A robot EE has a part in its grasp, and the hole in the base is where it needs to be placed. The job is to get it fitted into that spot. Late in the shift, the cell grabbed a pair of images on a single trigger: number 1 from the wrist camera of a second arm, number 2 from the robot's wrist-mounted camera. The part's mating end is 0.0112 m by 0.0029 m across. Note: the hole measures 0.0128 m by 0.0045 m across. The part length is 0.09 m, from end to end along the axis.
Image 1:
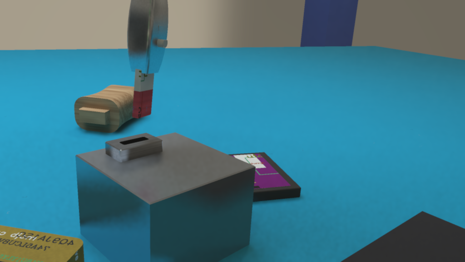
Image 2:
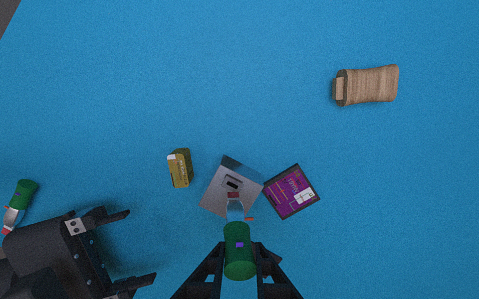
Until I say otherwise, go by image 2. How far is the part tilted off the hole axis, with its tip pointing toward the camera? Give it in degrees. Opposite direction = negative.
2

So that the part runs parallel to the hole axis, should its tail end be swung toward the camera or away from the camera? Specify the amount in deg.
2 degrees toward

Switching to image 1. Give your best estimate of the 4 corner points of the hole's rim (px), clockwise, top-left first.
[118, 142], [143, 136], [149, 139], [124, 145]

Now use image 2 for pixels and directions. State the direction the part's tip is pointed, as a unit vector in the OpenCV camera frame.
[-0.08, -0.31, 0.95]

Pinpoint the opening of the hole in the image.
[232, 185]

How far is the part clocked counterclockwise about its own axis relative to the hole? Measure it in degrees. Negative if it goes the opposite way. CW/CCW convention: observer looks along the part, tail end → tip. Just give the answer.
27

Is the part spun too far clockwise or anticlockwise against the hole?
anticlockwise

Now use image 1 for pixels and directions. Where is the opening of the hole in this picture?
[134, 140]

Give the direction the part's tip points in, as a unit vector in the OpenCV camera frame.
[-0.12, 0.96, 0.23]

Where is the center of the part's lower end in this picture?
[141, 115]

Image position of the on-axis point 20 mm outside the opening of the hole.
[133, 95]

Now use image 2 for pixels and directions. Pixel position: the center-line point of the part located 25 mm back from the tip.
[234, 207]

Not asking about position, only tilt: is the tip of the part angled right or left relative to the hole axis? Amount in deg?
5 degrees left

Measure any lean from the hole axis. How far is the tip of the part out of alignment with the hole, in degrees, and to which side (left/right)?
5 degrees, left

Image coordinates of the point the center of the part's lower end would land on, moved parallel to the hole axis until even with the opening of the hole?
[233, 187]

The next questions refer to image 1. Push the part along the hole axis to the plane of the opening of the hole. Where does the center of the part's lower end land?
[142, 141]

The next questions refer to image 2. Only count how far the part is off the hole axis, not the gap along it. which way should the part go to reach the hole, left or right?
left

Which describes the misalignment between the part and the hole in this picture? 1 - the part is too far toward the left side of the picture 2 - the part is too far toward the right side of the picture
2

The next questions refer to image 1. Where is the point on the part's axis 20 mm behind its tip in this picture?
[145, 69]

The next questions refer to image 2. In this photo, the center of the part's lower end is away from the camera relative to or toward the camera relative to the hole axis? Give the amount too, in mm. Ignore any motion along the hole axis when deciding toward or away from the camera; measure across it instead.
3 mm away

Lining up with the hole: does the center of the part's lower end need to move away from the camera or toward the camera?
toward

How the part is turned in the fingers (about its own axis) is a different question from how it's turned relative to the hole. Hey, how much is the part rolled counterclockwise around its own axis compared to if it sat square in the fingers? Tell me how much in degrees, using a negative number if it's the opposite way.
-3

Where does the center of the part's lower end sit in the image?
[232, 193]

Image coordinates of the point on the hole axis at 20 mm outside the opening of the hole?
[231, 194]

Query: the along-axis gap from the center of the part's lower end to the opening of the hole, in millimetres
11

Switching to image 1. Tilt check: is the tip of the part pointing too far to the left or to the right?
left

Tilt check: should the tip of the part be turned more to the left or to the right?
right
